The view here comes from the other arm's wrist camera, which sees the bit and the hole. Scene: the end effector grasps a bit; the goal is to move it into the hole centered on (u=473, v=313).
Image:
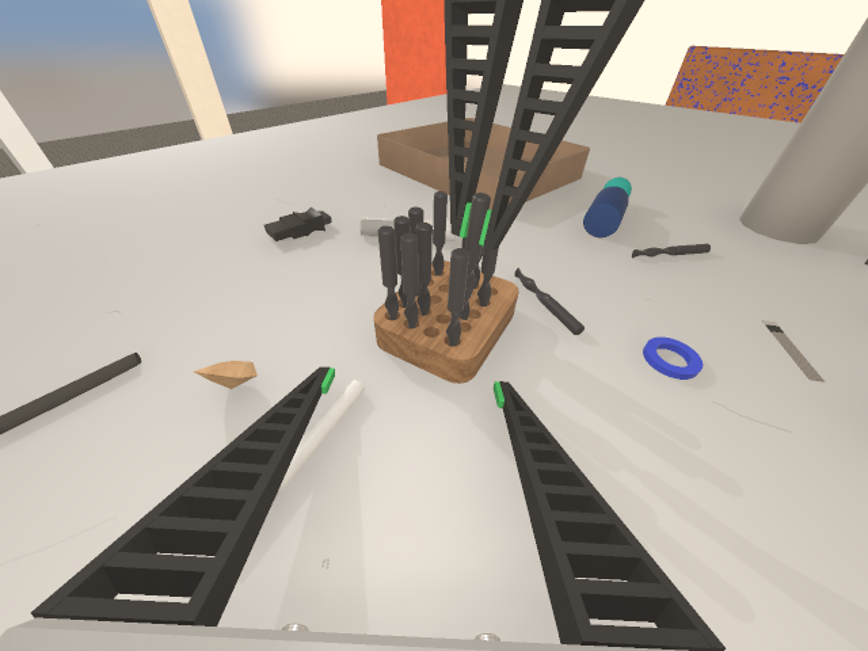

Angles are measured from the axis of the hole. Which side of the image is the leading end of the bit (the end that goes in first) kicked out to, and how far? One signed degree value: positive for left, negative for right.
3°
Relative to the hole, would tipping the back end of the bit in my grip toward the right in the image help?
No
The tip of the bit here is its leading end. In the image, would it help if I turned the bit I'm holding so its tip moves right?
Yes
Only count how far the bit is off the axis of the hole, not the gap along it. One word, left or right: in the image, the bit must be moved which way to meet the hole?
right
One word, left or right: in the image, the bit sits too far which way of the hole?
left
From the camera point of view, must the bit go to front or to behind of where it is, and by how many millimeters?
To behind, 4.1 mm
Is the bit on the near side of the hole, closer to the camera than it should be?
Yes
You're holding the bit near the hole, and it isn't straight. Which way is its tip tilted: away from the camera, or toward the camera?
away
